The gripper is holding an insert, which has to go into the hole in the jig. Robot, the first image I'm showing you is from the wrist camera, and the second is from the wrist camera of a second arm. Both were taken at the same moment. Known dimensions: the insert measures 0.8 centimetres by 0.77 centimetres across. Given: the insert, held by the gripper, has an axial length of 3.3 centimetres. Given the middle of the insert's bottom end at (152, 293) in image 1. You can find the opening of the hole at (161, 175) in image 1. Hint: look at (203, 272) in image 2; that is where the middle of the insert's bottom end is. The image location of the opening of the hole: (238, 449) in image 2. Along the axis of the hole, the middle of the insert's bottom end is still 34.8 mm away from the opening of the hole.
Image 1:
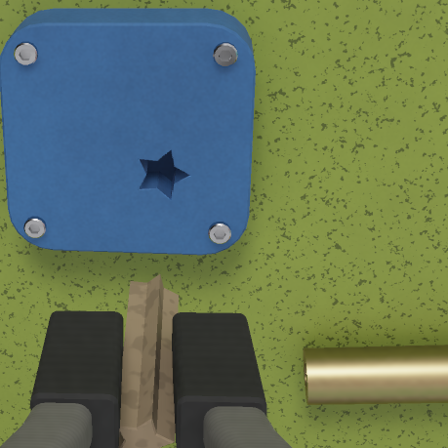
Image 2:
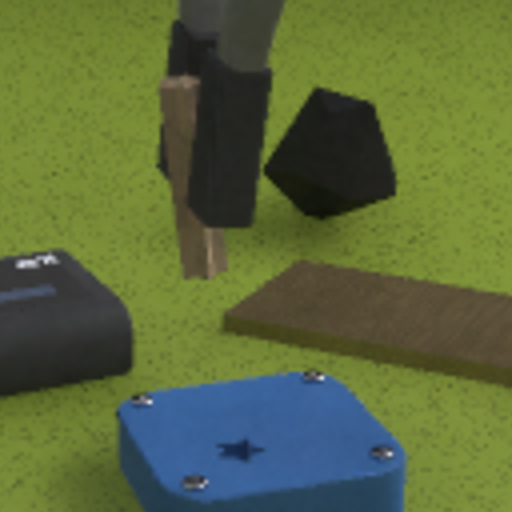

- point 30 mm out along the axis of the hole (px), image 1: (152, 247)
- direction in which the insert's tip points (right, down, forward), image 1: [0.11, -0.49, 0.86]
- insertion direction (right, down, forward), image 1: [0.13, -0.40, 0.91]
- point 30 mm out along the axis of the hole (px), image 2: (236, 295)
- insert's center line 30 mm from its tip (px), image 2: (182, 99)
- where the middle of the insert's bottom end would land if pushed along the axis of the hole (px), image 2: (207, 454)
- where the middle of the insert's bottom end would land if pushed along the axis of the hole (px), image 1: (162, 203)
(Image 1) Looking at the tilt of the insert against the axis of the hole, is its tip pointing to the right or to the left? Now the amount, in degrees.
left, 1.6 degrees
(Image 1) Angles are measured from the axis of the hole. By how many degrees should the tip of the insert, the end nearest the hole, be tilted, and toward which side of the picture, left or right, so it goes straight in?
1.6° to the right
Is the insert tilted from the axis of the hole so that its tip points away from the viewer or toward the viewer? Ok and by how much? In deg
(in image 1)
toward, 5.7 degrees
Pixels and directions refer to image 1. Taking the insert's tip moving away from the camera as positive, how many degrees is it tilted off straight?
-5.7°
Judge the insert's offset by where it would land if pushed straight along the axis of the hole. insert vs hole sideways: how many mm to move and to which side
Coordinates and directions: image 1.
0.7 mm, left
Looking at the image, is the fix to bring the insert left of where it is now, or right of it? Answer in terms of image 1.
The fix is to bring it left.
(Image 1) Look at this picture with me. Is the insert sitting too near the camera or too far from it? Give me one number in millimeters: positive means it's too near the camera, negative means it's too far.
-5.8 mm
